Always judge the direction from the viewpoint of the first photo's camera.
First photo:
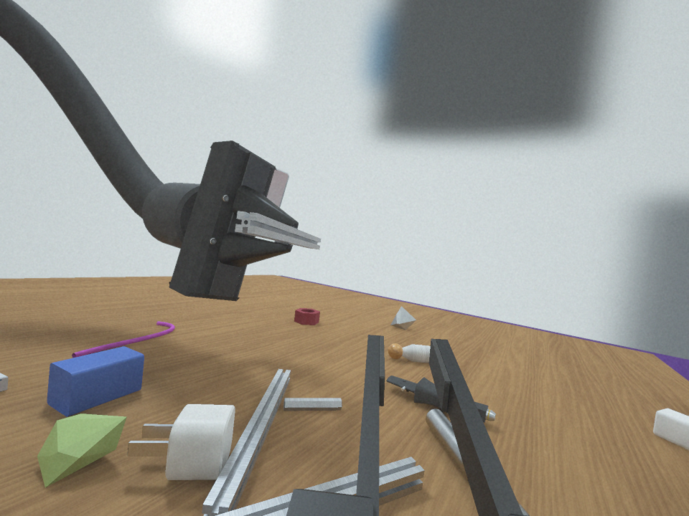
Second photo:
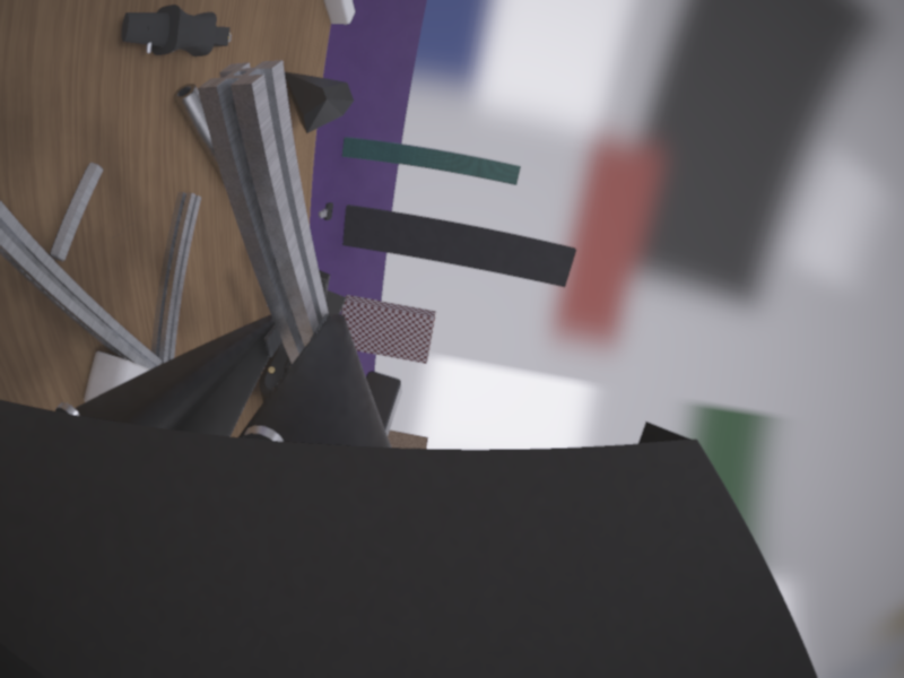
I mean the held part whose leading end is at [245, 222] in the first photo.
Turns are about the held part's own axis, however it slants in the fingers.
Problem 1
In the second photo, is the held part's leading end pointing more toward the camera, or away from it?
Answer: Away
